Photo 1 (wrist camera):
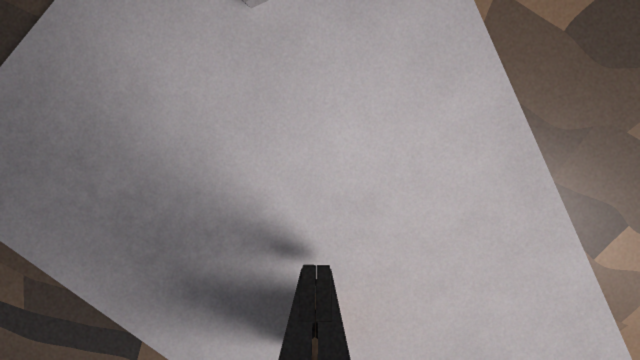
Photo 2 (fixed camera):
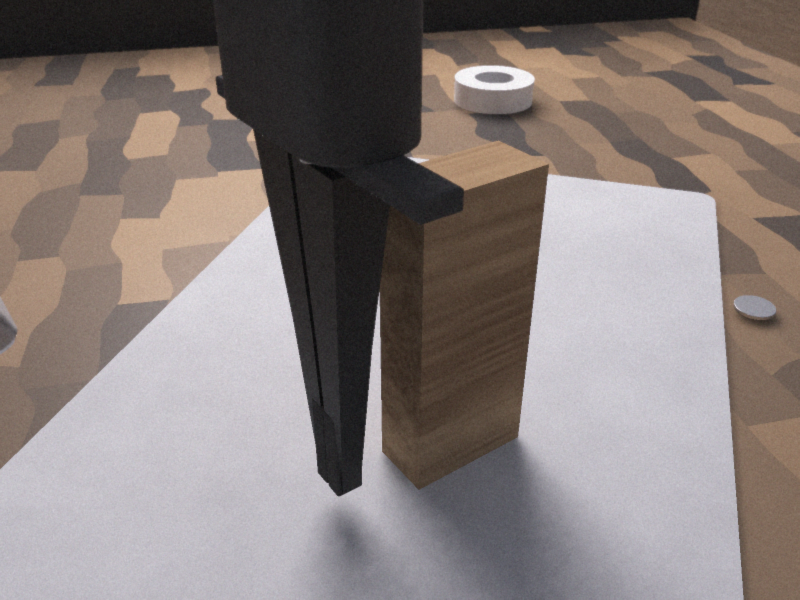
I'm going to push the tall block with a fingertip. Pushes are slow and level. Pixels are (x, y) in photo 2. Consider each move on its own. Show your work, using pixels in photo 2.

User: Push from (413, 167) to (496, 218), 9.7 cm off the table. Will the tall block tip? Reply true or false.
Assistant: Center of mass: (456, 322)
The push is 9.7 cm up, and the edge of the base is 1.3 cm past the center of mass.
Tipping takes table friction over about 0.1, and most tables have more.
Answer: true

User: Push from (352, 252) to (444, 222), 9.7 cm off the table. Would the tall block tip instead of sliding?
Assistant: Center of mass: (456, 322)
The push is 9.7 cm up, and the edge of the base is 2.4 cm past the center of mass.
Tipping takes table friction over about 0.2, and most tables have more.
Answer: Yes.
